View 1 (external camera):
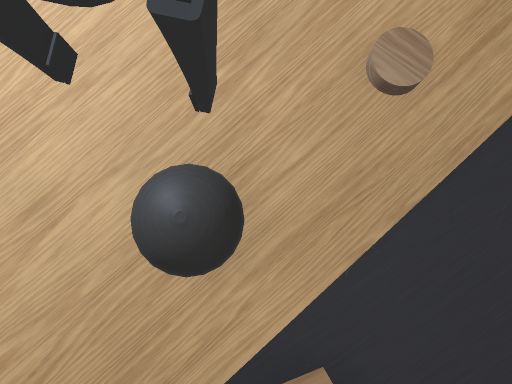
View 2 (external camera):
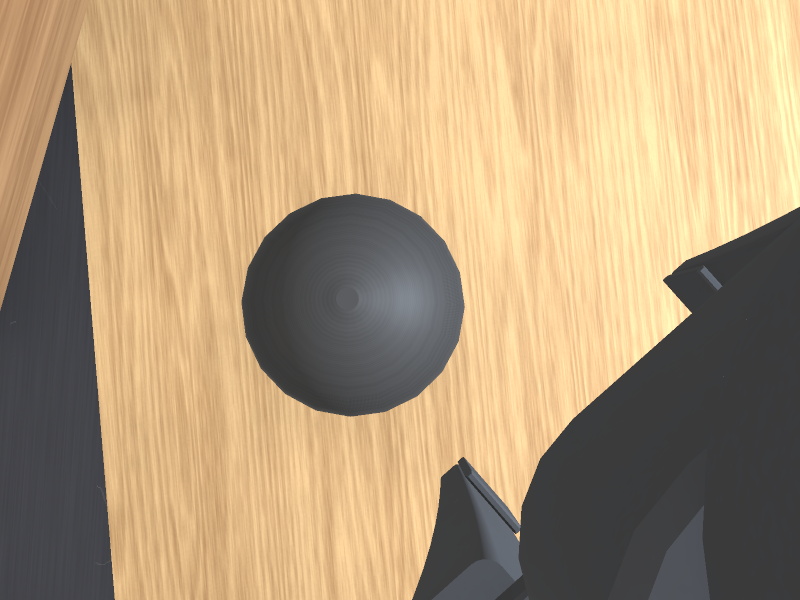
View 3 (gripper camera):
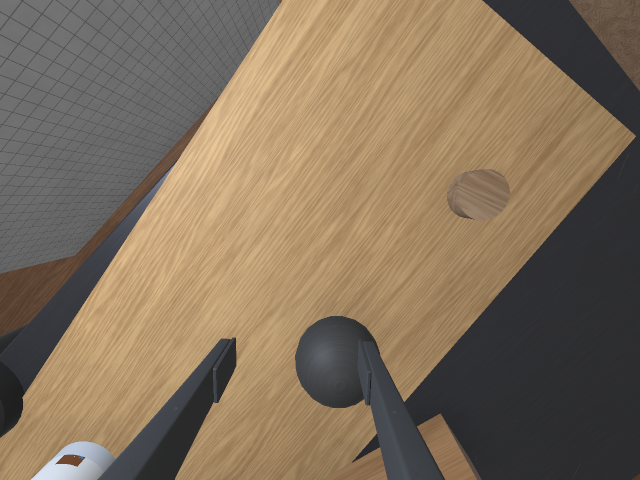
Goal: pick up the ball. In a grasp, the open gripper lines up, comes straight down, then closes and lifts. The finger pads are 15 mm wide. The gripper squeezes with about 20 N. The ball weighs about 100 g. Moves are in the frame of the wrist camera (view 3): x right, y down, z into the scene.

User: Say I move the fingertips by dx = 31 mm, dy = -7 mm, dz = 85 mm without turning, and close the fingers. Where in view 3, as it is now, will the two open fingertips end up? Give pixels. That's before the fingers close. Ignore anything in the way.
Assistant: (307, 301) and (383, 302)

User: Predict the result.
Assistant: The fingers miss it, and close on air.

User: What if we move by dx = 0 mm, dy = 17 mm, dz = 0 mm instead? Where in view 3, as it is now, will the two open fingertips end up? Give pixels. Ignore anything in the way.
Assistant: (236, 385) and (357, 387)

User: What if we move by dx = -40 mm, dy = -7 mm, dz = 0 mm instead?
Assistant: (156, 338) and (277, 340)
